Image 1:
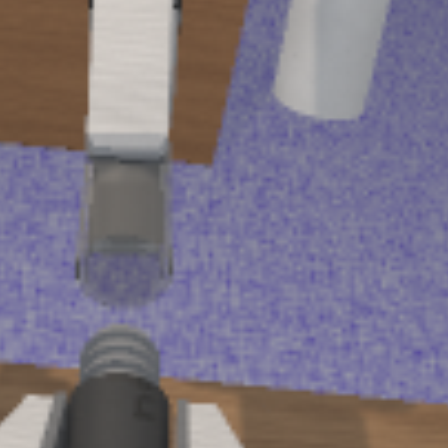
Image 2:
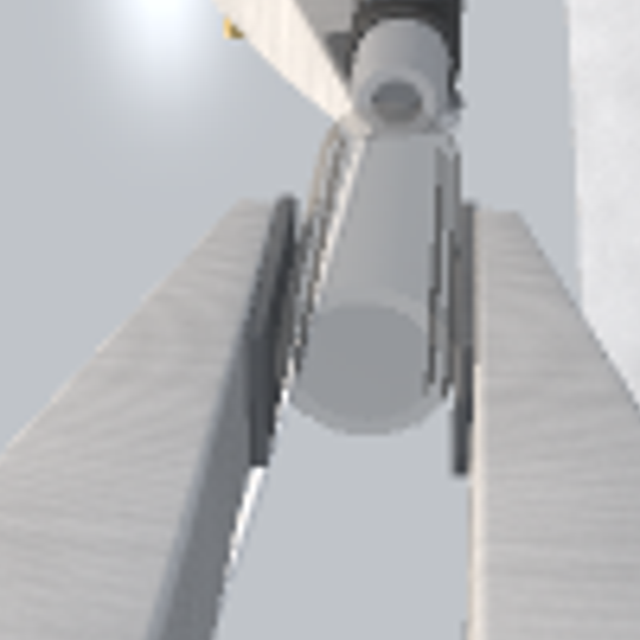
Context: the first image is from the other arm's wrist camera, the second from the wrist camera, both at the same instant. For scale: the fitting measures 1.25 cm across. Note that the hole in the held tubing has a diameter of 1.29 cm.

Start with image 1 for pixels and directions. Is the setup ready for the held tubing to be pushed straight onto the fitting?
Yes. It's lined up and straight, so guide it straight on.
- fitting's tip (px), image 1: (120, 346)
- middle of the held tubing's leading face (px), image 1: (123, 273)
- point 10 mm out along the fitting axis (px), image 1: (122, 305)
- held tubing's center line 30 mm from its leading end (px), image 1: (127, 174)
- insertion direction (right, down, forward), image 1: [0.00, 0.72, -0.69]
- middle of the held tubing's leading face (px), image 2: (389, 168)
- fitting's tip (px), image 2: (397, 102)
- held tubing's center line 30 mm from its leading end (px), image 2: (372, 307)
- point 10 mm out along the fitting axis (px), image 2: (393, 137)
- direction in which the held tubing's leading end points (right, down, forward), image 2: [0.06, -0.43, 0.90]
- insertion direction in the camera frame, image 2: [0.06, -0.43, 0.90]
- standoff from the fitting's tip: 1.82 cm
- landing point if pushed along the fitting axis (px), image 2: (397, 102)
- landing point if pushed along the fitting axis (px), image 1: (120, 346)
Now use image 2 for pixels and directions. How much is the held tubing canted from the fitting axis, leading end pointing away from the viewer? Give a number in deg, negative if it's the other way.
0
